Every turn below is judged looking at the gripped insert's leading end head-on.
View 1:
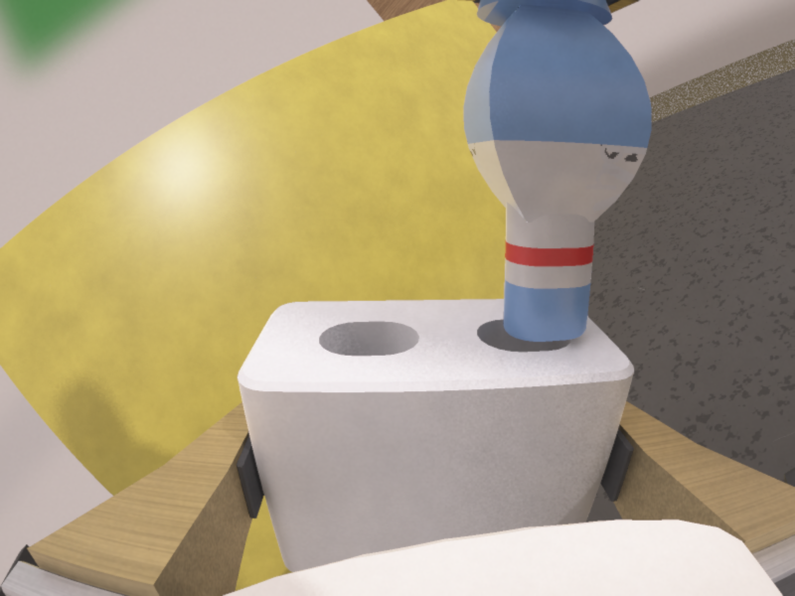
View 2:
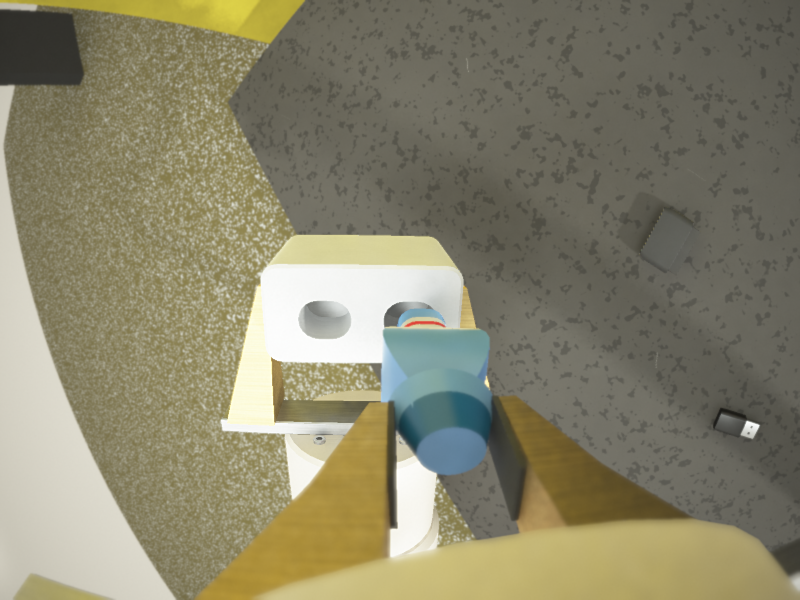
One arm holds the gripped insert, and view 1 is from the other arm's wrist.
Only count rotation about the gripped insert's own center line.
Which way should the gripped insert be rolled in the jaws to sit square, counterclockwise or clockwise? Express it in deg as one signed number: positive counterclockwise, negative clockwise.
-4
